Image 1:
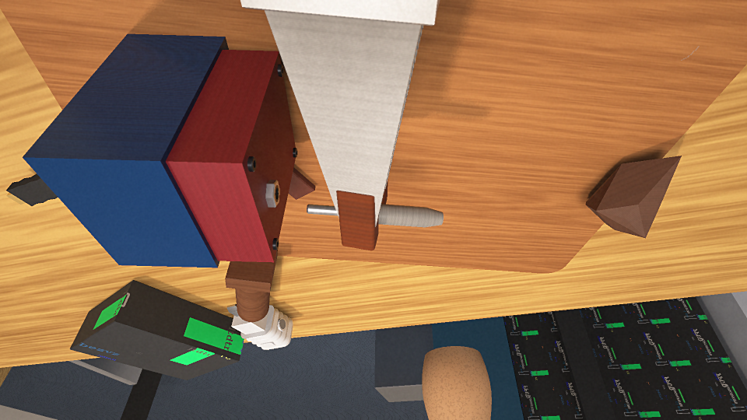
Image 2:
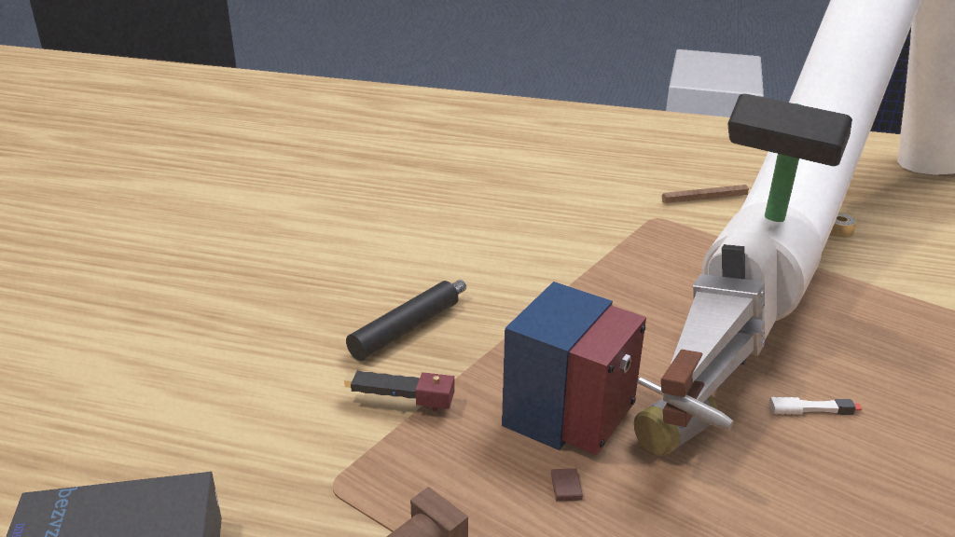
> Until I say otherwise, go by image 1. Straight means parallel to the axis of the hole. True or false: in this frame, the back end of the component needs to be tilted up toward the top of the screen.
True

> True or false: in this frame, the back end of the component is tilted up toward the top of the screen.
False

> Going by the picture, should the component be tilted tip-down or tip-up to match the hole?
tip-down

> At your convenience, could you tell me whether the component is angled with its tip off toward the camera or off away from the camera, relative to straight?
Toward

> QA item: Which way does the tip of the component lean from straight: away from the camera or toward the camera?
The tip leans 6.6° toward the camera.

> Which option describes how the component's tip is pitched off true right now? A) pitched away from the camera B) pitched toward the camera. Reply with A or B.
B

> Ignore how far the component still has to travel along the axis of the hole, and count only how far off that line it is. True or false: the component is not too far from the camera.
False

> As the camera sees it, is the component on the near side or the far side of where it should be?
the far side

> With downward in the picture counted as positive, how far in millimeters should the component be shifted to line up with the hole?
-5.7 mm

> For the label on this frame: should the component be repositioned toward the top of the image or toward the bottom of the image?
Top

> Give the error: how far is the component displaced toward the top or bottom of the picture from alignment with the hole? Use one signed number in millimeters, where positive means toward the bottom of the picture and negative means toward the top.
+5.7 mm
